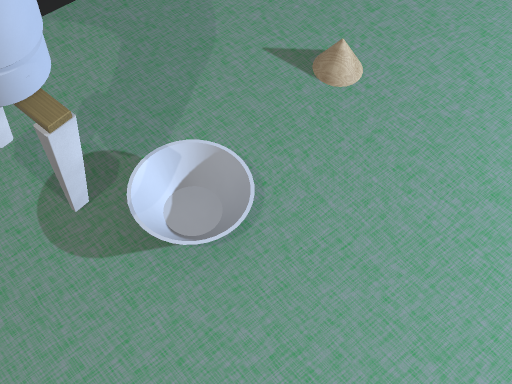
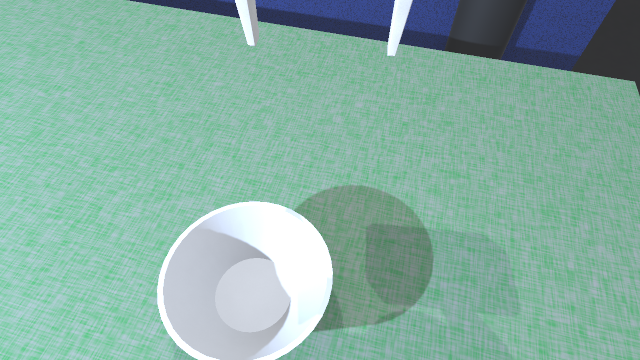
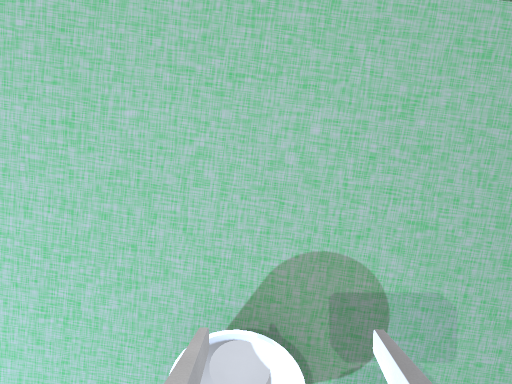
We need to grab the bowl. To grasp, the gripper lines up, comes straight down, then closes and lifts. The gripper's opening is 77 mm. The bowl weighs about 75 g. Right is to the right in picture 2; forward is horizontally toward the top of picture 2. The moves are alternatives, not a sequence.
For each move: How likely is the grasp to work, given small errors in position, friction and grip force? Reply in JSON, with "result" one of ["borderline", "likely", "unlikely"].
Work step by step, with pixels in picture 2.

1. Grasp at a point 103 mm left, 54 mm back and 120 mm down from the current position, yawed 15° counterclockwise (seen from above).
Open fingertips: (131, 233) and (235, 220)
Their height above the table: 16 mm
Way in: a finger hits the bowl at (235, 204).
Answer: {"result": "unlikely"}

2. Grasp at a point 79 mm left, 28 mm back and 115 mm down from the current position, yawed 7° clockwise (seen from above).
Open fingertips: (175, 184) and (267, 204)
Their height above the table: 22 mm
Way in: clear.
Between the pads: nothing. They close 3 mm to the side of it.
Answer: {"result": "unlikely"}
